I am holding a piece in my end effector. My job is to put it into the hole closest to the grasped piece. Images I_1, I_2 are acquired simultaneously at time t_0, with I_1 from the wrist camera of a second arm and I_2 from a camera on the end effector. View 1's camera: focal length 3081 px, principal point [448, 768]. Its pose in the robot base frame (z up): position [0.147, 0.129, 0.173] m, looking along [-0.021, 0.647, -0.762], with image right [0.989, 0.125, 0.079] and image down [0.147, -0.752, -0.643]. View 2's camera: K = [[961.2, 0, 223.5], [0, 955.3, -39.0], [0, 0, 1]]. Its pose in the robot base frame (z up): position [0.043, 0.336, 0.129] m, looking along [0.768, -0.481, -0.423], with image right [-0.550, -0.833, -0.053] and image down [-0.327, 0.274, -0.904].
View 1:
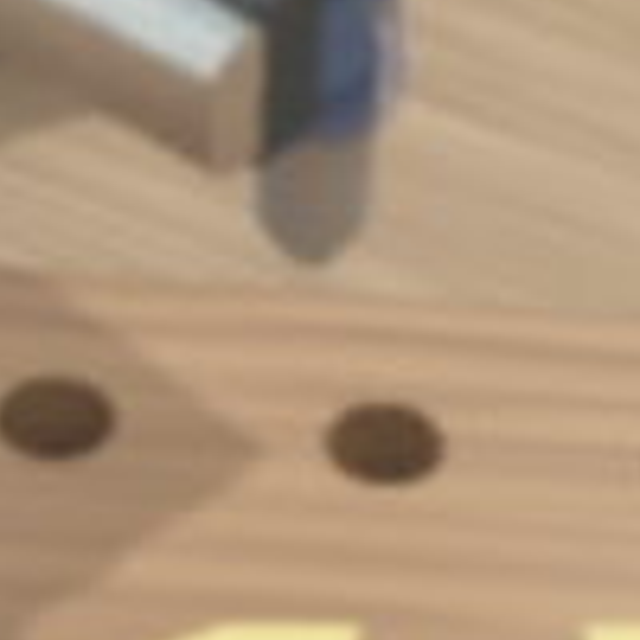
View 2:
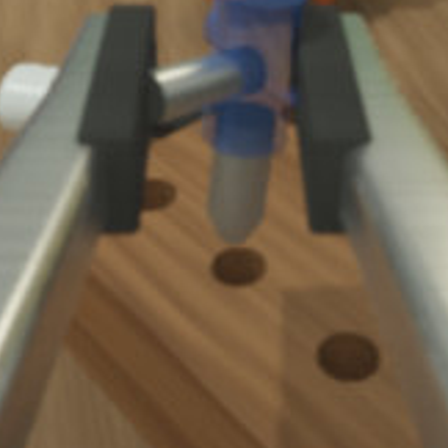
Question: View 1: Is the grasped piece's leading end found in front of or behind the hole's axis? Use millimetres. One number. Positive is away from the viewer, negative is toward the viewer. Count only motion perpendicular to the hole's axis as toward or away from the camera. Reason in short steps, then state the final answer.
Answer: View 1: leading end at [311, 245], hole at [384, 444]
View 2: leading end at [232, 236], hole at [238, 266]
Let g be the gap along the axis, d the offset away from view 1's camera, and s the offset to the right in view 1
s ≈ -5.8 mm
In view 1 it looks 12.5 mm out along the axis: 0.72 g + 0.69 d + 0.01 s = 12.5
In view 2 it looks 3.9 mm out along the axis: 0.73 g - 0.41 d + 0.54 s = 3.9
Solving: g = 12.5 mm, d = 5.1 mm
So: 5.1
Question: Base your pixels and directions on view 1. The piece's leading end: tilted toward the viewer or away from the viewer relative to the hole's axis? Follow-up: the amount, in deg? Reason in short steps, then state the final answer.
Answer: If it were straight, the piece would be seen about 50° from end-on
It's seen about 40° from end-on
Its tail end leans 50 - 40 = 10° toward the viewer, so its leading end points away from the viewer
So: 10° away
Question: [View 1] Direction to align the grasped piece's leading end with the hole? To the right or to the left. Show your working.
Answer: Leading end at [311, 245], hole at [384, 444]
Gap along the axis ≈ 12.4 mm
Pushed straight in, it lands at [303, 385]
Its miss has a component of 85.4 px to the left
Scale that way ≈ 14.72 px/mm
Offset = 85.4 / 14.72 = 5.8 mm
So: right
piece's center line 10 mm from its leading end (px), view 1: [313, 140]
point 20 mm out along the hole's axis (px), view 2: [232, 155]
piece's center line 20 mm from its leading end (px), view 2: [247, 104]
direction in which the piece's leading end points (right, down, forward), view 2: [-0.09, 0.94, 0.34]
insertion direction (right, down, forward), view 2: [0.05, 0.90, 0.42]
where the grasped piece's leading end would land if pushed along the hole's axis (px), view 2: [237, 305]
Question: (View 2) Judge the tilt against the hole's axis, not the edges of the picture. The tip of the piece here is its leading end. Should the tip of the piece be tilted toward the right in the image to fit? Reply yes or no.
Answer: yes
